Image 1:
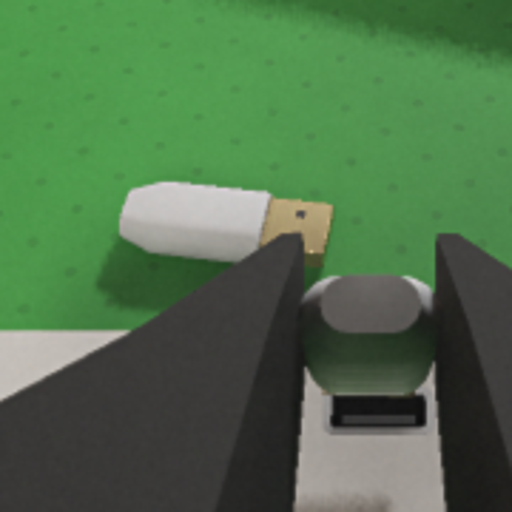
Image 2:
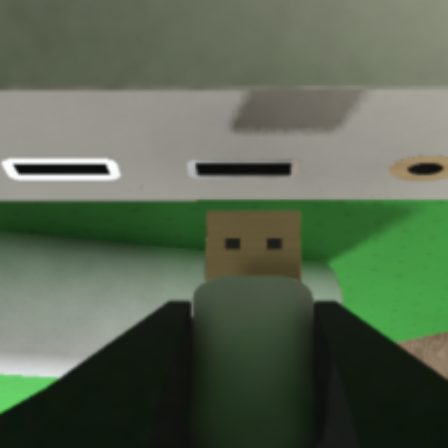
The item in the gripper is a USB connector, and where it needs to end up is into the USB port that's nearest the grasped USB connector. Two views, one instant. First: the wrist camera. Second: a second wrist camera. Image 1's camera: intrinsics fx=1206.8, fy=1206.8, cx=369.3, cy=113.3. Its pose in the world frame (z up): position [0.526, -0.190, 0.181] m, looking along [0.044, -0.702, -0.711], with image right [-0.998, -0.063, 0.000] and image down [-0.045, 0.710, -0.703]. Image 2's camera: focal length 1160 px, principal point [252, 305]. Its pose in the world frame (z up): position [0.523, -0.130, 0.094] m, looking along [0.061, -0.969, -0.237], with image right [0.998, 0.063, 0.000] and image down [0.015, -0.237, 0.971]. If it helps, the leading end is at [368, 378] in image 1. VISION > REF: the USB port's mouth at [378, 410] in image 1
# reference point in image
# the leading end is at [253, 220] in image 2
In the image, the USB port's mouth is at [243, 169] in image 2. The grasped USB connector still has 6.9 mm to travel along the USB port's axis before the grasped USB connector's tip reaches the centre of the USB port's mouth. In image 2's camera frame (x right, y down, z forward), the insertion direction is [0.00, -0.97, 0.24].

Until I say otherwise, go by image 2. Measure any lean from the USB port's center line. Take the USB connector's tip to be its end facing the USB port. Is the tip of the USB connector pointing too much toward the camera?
No
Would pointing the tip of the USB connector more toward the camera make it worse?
No
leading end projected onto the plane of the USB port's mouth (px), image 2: [253, 170]
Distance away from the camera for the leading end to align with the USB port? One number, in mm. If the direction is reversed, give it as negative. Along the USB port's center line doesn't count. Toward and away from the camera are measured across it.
-0.5
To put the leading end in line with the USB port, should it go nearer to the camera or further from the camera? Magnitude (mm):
0.5 mm nearer
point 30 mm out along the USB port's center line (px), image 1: [379, 271]
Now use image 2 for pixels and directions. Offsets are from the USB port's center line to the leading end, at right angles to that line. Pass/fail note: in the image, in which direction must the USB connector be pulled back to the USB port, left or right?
Left
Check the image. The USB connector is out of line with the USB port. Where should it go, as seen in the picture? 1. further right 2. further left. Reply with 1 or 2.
2
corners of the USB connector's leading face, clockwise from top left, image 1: [321, 360], [415, 361], [415, 396], [321, 396]
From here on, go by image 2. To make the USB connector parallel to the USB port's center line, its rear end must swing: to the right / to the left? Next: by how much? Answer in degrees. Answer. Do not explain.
0 degrees
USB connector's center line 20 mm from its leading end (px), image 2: [252, 348]
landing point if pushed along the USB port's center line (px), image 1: [368, 407]
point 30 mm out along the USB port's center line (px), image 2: [243, 395]
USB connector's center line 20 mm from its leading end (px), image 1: [369, 344]
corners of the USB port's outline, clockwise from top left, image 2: [194, 162], [292, 162], [291, 175], [196, 175]
